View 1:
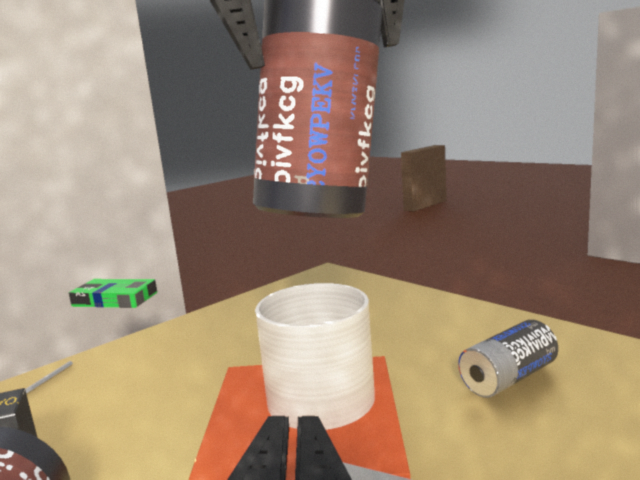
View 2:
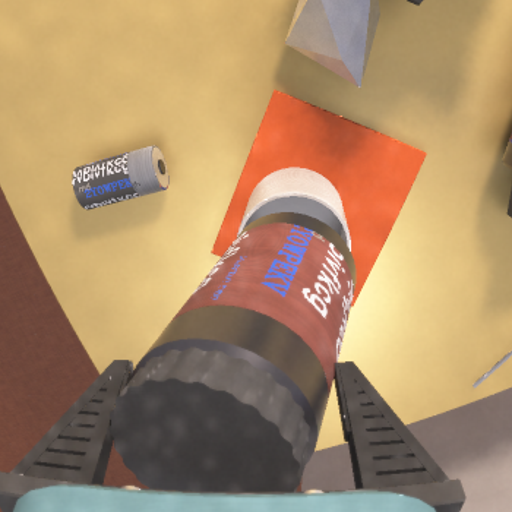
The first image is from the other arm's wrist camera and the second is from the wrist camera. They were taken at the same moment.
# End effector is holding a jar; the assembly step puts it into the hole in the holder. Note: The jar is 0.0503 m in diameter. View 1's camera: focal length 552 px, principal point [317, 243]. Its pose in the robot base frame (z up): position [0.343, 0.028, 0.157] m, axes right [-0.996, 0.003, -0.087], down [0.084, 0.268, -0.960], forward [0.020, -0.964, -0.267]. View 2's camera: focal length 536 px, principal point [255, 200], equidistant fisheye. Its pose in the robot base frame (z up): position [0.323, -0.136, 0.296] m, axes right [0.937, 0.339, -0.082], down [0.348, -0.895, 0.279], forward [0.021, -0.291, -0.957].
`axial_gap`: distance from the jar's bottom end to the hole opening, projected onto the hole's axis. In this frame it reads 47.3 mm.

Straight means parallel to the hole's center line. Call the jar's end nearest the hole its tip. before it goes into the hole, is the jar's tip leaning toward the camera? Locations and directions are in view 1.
yes
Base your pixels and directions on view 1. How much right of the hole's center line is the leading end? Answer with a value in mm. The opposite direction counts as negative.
2.6
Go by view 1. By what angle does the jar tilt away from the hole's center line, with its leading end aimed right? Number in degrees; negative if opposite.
-9
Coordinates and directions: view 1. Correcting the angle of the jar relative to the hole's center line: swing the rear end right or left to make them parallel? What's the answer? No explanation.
left
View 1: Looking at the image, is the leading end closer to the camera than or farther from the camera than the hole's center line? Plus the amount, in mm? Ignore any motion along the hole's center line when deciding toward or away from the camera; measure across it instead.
closer, 8.5 mm
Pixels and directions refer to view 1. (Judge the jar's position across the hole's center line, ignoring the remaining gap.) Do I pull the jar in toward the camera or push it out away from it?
Push it out away from the camera, 8.5 mm.
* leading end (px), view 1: [308, 211]
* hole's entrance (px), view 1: [311, 302]
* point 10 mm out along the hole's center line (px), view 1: [310, 283]
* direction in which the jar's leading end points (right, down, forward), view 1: [-0.07, 0.99, 0.15]
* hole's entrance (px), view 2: [293, 248]
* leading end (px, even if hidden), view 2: [292, 271]
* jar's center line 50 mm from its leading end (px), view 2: [258, 341]
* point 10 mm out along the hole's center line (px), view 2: [293, 256]
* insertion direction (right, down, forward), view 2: [0.08, -0.28, 0.96]
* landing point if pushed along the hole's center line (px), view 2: [294, 230]
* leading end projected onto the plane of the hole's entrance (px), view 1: [317, 308]
